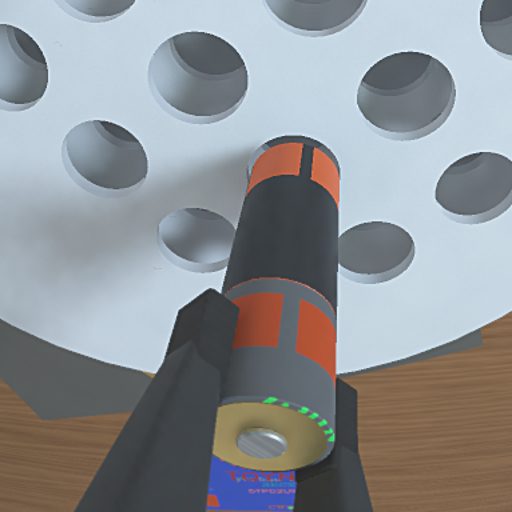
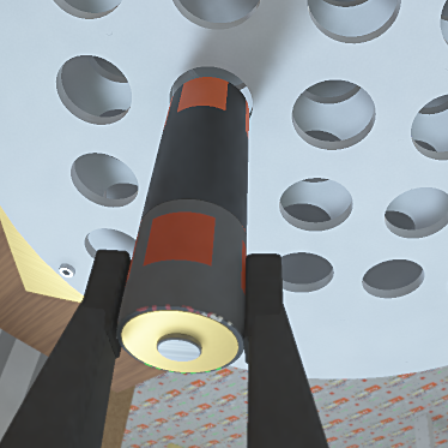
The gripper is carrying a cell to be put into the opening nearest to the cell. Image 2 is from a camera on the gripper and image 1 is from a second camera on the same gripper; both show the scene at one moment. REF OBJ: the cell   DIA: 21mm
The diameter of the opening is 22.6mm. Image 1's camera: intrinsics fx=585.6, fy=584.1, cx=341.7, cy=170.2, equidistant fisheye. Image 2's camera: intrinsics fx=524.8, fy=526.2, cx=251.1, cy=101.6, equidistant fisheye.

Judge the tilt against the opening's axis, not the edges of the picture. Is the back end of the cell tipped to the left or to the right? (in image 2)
right
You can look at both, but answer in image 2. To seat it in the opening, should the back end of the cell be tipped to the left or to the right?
left
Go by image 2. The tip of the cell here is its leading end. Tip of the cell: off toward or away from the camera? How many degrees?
Away, 2°
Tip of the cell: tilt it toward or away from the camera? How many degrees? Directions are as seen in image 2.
Toward, 2°
